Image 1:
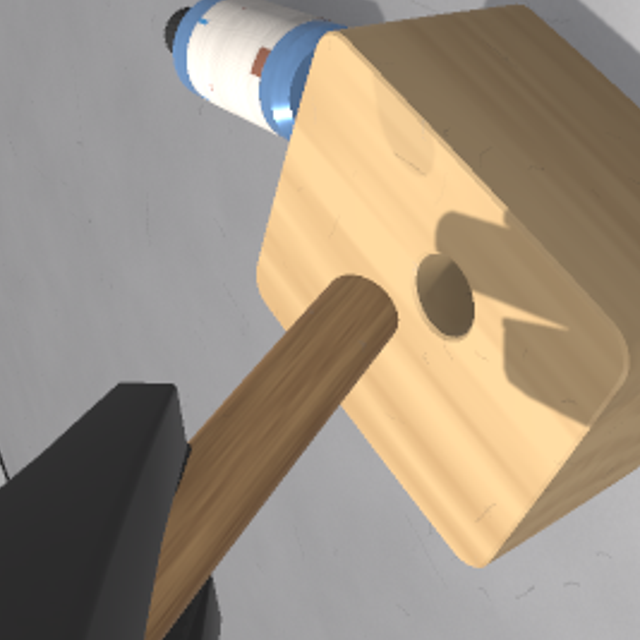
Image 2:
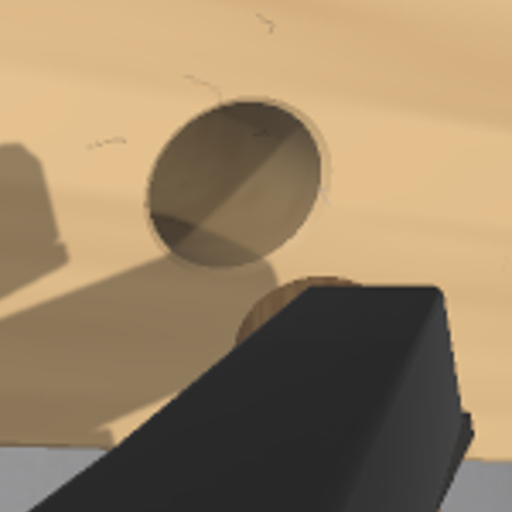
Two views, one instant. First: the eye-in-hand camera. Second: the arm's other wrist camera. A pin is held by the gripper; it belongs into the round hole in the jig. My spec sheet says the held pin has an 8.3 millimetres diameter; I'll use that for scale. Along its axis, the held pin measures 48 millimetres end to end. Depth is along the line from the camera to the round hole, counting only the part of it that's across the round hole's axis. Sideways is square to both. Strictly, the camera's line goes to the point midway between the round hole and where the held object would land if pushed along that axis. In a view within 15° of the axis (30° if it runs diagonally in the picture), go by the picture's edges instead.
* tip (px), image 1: x=361, y=309
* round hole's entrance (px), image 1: x=441, y=296
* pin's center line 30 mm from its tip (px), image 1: x=195, y=510
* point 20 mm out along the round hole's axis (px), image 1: x=296, y=354
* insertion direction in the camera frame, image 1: [0.72, -0.30, 0.63]
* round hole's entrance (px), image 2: x=241, y=188
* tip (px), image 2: x=319, y=351
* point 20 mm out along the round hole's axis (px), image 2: x=421, y=314
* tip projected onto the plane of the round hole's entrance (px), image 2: x=206, y=264
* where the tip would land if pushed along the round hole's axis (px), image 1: x=458, y=272

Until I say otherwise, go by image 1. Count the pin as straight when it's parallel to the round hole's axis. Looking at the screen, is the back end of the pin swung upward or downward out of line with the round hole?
downward

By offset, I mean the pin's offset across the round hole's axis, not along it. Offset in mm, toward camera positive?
4.4 mm

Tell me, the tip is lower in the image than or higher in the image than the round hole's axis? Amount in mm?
higher, 1.9 mm

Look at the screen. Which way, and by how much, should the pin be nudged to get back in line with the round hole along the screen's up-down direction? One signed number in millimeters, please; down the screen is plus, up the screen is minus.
+1.9 mm

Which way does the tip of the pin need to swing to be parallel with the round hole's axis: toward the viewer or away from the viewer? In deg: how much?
toward, 15.2°

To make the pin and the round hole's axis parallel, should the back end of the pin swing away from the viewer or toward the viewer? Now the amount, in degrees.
away, 15.2°
